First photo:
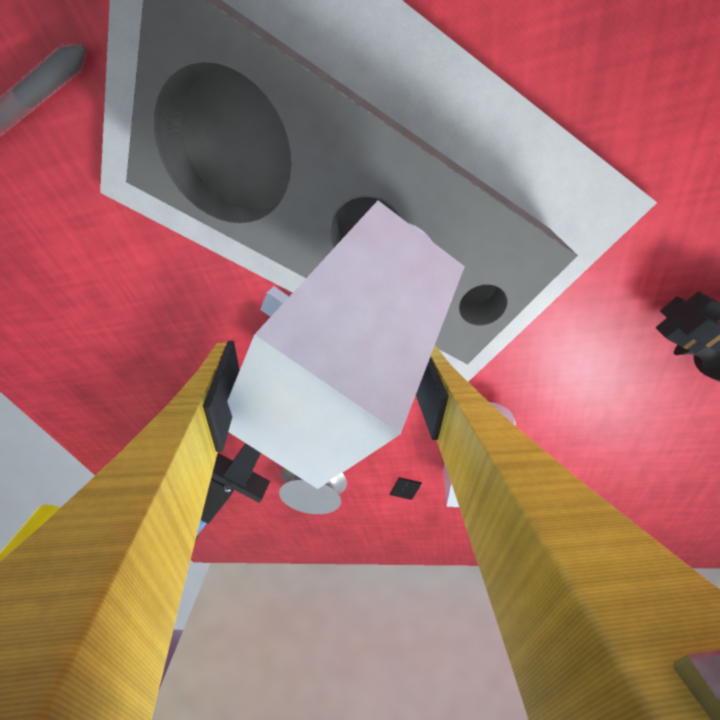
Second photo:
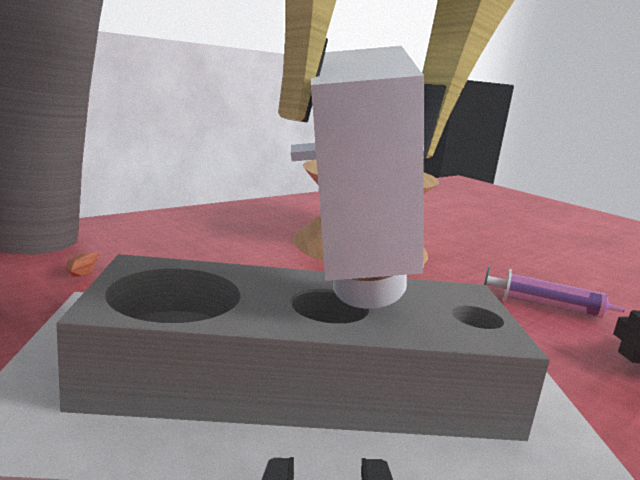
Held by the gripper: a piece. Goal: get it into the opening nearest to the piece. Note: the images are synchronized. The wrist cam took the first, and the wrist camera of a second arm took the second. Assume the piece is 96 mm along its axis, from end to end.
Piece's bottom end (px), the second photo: [369, 287]
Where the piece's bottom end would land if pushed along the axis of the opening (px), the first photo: [401, 250]
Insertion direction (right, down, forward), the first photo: [0.10, -0.61, 0.78]
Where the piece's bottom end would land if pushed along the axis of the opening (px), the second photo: [367, 305]
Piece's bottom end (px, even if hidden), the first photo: [401, 257]
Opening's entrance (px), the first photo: [365, 236]
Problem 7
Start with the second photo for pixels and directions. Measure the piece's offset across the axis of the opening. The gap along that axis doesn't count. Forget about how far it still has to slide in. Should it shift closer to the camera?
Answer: Yes
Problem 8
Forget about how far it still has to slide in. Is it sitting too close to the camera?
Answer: No
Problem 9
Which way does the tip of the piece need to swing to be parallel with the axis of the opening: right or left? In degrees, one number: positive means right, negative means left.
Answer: -9
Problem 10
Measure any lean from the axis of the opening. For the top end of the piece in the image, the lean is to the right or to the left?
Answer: left
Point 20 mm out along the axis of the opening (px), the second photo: [334, 262]
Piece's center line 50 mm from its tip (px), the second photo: [365, 182]
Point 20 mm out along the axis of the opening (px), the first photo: [361, 253]
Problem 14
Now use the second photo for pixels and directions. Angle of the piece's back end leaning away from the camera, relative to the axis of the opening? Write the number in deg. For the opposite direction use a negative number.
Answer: -14
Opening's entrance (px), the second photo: [329, 305]
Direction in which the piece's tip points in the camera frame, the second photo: [0.08, 0.86, 0.51]
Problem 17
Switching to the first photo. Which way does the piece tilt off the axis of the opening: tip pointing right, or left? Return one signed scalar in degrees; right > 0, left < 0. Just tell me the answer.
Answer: 15
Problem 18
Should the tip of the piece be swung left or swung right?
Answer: It should be swung left.
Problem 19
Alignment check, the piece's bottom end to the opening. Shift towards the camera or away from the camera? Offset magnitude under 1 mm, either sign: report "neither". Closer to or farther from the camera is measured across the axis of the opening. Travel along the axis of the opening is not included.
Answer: Towards
